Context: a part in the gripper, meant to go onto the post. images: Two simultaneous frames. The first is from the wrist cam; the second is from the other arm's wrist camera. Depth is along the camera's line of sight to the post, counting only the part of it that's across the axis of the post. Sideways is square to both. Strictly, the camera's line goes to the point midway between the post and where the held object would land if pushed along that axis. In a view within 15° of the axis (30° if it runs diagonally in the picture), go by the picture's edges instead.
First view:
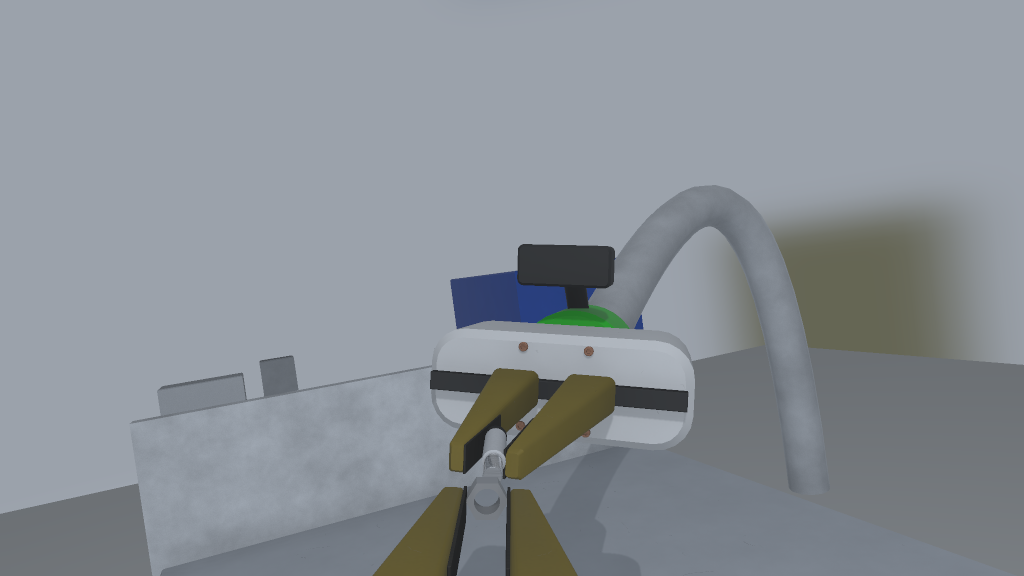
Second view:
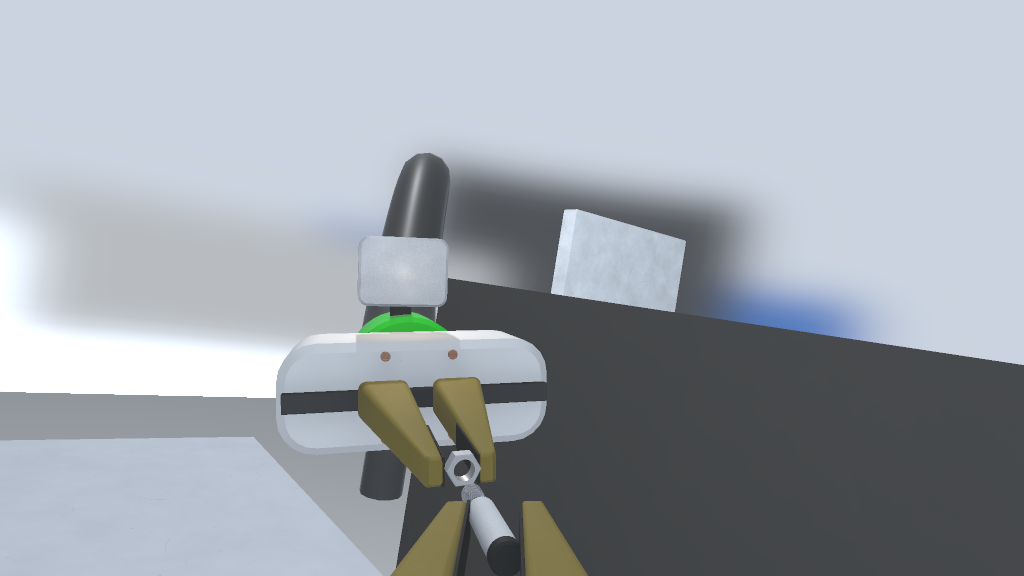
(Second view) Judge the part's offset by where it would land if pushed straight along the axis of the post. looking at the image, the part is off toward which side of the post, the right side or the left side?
the right side
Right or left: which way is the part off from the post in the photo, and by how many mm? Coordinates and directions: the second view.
Right, 1.6 mm
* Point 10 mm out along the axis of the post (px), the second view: [464, 481]
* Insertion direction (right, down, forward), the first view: [0.00, -0.04, 1.00]
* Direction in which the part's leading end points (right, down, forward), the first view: [-0.07, -0.05, 1.00]
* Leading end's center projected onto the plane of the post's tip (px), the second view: [475, 488]
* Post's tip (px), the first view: [492, 476]
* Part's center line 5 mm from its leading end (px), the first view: [486, 501]
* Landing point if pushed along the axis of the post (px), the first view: [488, 472]
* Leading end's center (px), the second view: [464, 470]
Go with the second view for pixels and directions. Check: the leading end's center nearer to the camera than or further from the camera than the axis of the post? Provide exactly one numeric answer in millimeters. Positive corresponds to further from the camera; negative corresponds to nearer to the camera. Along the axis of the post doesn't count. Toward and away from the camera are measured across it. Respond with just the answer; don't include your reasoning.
-0.5
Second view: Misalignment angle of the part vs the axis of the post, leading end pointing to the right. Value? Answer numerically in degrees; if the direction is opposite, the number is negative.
4
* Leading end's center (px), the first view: [486, 494]
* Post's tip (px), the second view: [471, 493]
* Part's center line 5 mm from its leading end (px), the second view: [460, 465]
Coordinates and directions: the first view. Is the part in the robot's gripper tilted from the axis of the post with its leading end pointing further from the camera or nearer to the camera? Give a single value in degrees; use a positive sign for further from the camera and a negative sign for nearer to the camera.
0
